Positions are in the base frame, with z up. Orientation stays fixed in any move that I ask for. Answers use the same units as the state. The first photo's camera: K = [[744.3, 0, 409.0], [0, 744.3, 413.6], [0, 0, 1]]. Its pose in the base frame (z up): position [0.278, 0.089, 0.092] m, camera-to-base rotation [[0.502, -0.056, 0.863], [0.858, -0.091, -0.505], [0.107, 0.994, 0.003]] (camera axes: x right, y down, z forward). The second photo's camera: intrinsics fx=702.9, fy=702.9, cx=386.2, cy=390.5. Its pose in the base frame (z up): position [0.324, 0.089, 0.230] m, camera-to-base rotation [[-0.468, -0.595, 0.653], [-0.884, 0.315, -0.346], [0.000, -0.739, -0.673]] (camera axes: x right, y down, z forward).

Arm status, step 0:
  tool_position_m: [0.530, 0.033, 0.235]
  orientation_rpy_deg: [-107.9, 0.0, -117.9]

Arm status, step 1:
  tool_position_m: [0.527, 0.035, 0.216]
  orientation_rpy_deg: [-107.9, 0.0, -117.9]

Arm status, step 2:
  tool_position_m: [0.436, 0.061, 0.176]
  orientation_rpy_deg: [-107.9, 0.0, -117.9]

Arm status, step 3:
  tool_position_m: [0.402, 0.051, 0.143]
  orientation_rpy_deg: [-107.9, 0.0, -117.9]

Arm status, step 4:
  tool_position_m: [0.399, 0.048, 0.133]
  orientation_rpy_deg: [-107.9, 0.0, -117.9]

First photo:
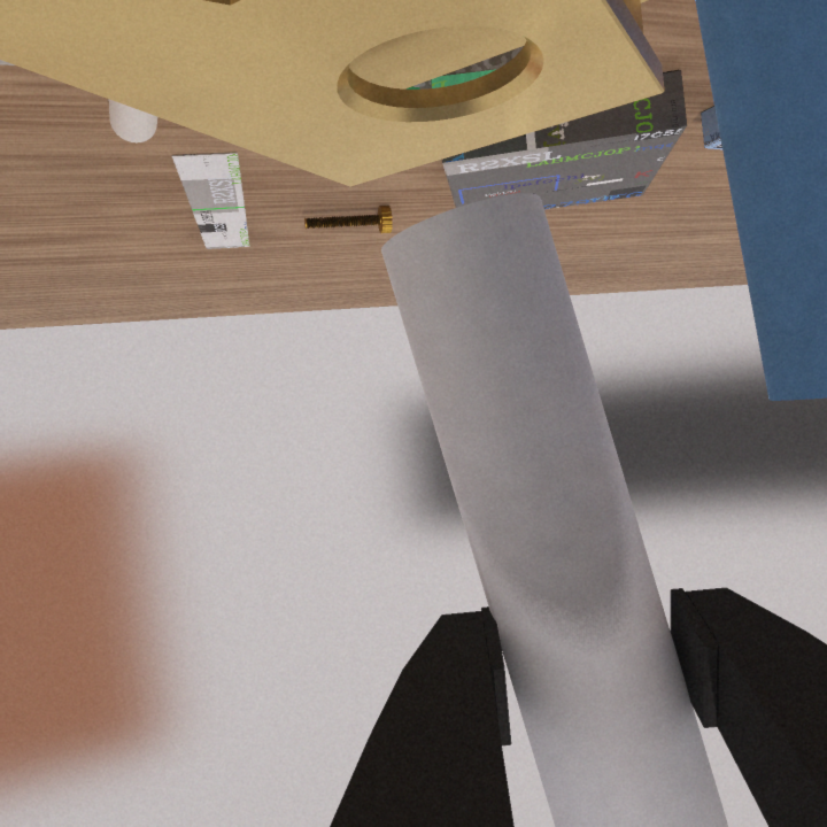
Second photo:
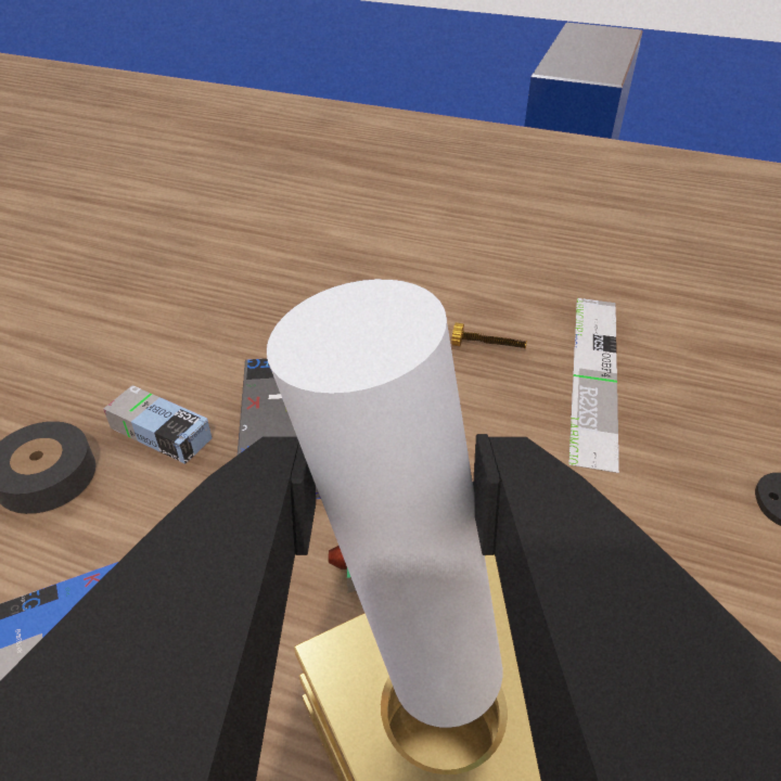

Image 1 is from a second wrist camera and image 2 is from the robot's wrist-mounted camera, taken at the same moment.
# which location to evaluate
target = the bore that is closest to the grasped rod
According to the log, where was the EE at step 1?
[0.527, 0.035, 0.216]
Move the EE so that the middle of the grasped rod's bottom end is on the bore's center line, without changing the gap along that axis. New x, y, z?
[0.401, 0.046, 0.133]
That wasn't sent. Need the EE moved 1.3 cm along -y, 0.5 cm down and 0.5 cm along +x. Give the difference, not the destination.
[0.005, -0.013, -0.005]
